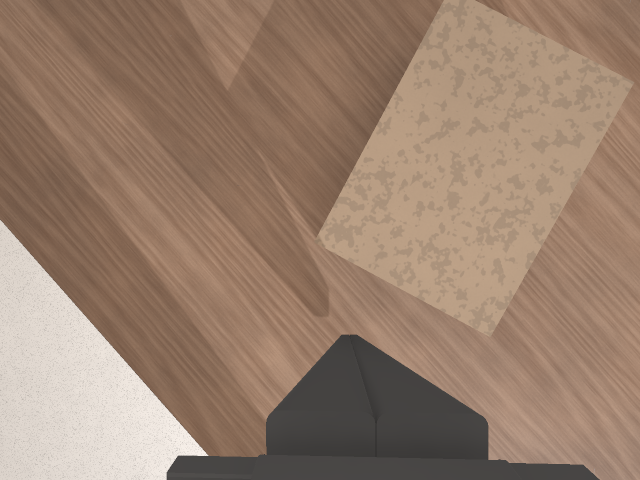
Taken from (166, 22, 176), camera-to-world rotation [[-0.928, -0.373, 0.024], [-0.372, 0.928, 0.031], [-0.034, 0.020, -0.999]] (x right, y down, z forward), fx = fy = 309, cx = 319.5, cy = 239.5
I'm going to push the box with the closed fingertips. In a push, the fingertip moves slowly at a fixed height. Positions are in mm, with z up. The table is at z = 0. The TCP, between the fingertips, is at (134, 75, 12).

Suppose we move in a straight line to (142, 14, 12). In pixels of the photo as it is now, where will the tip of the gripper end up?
(378, 236)

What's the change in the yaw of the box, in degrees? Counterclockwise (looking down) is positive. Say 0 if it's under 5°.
-9

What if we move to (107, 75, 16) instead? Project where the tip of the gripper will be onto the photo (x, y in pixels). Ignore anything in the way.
(398, 371)

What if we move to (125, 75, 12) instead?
(365, 355)

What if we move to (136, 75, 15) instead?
(347, 348)
